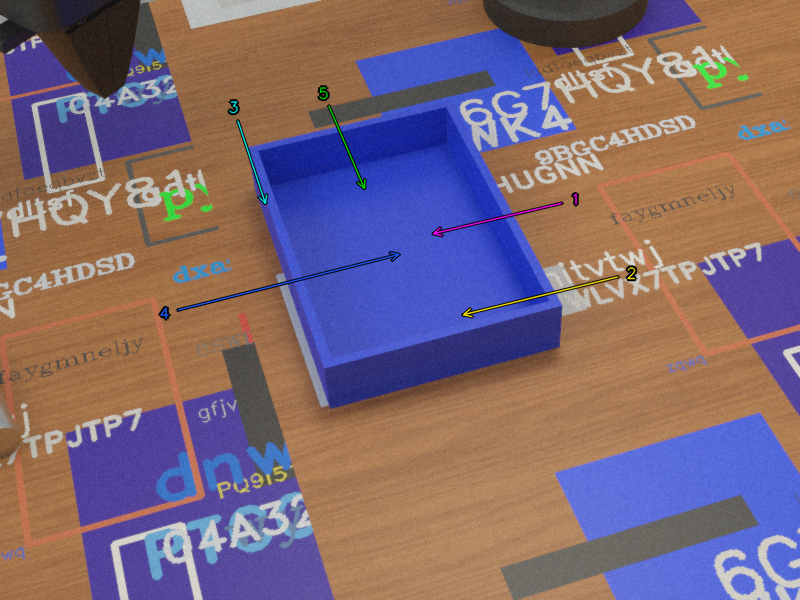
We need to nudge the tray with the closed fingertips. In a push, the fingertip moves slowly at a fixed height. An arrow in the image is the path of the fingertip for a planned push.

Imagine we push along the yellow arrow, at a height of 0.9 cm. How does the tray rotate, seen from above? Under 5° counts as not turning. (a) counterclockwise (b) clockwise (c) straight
b

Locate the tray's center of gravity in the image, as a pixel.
(396, 250)
